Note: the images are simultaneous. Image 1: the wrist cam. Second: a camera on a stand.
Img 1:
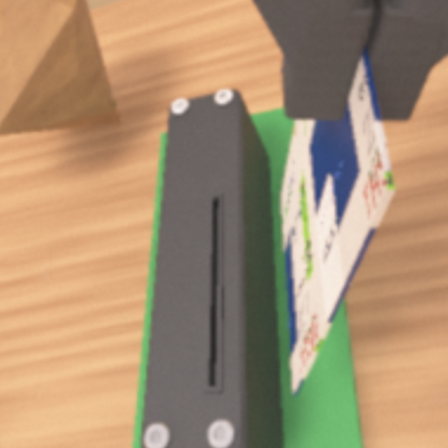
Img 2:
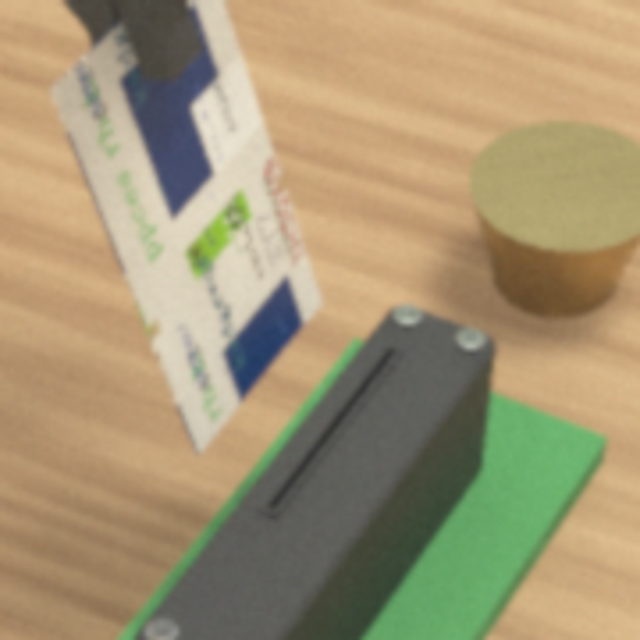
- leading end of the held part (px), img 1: (288, 285)
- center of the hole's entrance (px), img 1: (214, 282)
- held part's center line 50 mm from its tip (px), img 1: (318, 174)
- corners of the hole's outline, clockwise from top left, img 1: (212, 198), (218, 197), (216, 384), (208, 385)
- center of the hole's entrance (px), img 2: (333, 426)
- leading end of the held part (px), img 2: (261, 377)
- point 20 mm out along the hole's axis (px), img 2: (335, 357)
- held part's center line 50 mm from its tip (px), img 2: (188, 177)
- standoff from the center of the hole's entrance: 1.2 mm
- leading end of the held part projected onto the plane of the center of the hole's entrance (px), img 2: (261, 380)
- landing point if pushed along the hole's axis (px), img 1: (289, 287)
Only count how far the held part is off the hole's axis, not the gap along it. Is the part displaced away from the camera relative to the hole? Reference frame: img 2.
Yes
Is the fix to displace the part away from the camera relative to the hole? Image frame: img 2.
No
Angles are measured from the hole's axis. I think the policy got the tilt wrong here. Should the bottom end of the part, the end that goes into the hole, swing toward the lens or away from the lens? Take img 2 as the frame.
away
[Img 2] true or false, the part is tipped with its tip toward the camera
true
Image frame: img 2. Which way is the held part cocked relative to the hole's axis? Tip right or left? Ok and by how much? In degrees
right, 17°
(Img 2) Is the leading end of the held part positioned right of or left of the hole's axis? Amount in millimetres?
left, 15.8 mm
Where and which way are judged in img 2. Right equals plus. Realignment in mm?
15.8 mm
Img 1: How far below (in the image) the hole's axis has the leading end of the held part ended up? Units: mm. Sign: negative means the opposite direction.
4.6
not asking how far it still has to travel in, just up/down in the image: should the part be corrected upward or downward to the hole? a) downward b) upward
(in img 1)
b
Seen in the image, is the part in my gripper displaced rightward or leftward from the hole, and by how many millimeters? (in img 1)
Rightward, 20.5 mm
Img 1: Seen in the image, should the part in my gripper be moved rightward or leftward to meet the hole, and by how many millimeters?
Leftward, 20.5 mm
